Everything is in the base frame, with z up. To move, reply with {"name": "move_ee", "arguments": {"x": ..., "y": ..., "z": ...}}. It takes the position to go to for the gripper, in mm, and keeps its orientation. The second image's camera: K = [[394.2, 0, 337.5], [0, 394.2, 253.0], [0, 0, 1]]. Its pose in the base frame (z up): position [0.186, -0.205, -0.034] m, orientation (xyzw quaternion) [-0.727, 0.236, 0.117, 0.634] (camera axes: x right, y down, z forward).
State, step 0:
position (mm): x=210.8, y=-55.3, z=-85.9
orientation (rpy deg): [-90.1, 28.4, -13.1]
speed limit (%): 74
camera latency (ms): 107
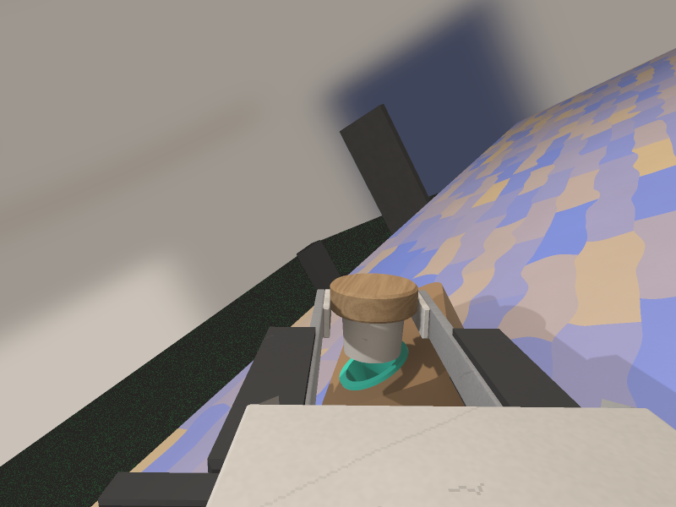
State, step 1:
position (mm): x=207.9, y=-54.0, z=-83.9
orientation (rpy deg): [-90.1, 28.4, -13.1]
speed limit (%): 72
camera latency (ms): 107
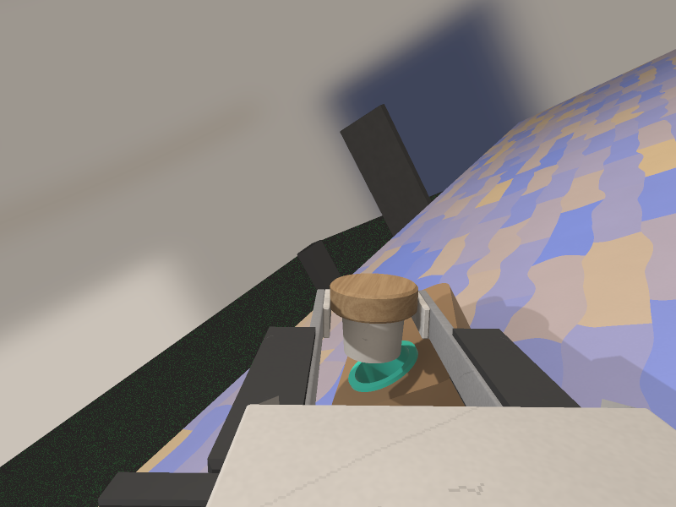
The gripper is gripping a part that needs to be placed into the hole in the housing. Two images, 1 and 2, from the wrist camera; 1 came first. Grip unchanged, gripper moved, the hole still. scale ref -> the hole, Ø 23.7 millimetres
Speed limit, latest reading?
72%

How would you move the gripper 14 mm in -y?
{"name": "move_ee", "arguments": {"x": 207.9, "y": -68.0, "z": -83.9}}
